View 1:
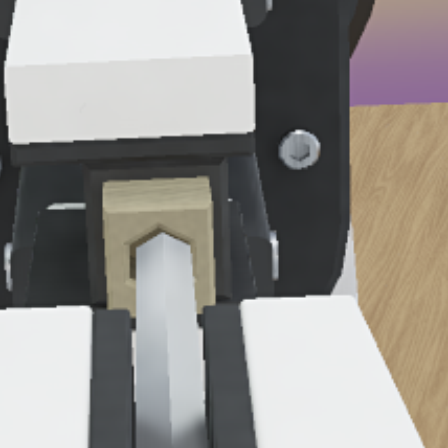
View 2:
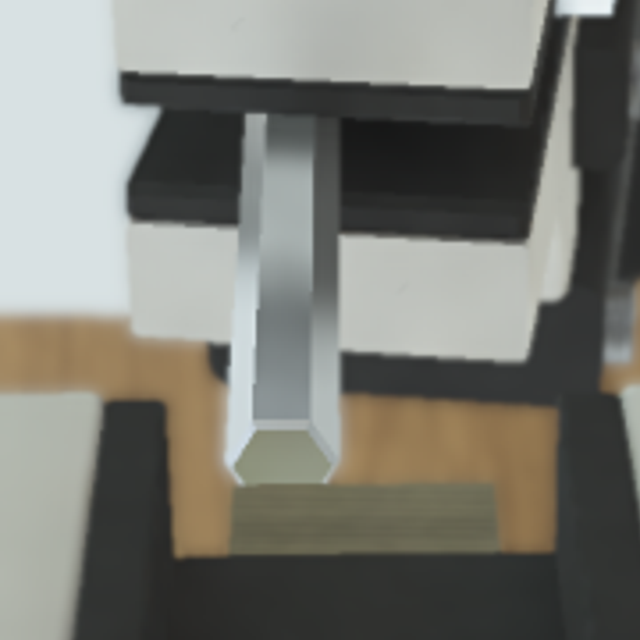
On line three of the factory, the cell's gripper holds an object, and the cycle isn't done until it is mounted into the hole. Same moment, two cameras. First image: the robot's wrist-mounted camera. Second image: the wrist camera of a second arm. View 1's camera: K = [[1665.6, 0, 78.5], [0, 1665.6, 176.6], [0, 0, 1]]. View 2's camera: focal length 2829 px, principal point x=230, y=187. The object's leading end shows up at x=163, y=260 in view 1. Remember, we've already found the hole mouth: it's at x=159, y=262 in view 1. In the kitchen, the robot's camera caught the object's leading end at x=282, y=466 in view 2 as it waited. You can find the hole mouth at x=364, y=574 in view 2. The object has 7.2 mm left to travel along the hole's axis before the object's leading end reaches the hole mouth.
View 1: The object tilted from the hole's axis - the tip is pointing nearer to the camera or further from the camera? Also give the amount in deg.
0°
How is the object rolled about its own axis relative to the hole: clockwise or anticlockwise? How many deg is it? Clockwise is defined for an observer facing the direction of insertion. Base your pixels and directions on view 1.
0°
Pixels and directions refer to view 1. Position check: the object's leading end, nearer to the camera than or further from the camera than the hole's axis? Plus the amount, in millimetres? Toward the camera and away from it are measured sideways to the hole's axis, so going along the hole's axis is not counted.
2.9 mm nearer
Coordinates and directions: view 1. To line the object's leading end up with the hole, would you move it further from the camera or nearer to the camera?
Further
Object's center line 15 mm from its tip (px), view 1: x=167, y=351
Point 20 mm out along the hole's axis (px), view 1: x=166, y=381
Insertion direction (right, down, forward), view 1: [0.03, -0.31, 0.95]
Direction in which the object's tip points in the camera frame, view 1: [0.03, -0.31, 0.95]
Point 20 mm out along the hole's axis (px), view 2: x=359, y=285
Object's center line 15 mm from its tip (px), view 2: x=288, y=264
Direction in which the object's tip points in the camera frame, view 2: [-0.03, 0.46, -0.89]
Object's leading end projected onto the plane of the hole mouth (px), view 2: x=278, y=582
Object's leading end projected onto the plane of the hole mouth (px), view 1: x=161, y=224
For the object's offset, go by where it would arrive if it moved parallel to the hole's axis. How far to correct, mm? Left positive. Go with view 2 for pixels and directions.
-2.9 mm
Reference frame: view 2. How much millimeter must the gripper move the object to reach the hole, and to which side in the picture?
2.9 mm to the right
